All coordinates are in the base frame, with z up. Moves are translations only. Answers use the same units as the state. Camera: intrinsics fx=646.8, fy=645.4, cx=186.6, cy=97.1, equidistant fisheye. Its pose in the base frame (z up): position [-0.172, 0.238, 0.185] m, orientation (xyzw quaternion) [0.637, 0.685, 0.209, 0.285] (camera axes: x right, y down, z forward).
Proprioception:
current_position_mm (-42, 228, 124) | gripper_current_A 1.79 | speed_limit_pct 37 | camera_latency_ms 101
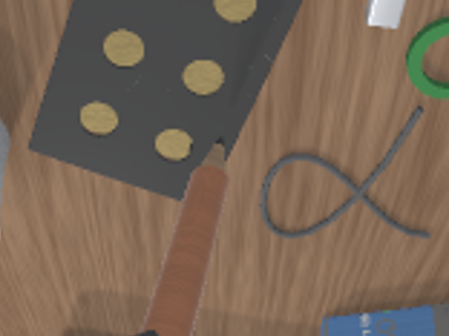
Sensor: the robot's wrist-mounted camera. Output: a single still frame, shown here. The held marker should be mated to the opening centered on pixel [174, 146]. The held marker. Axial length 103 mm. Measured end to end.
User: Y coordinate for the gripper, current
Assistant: 228
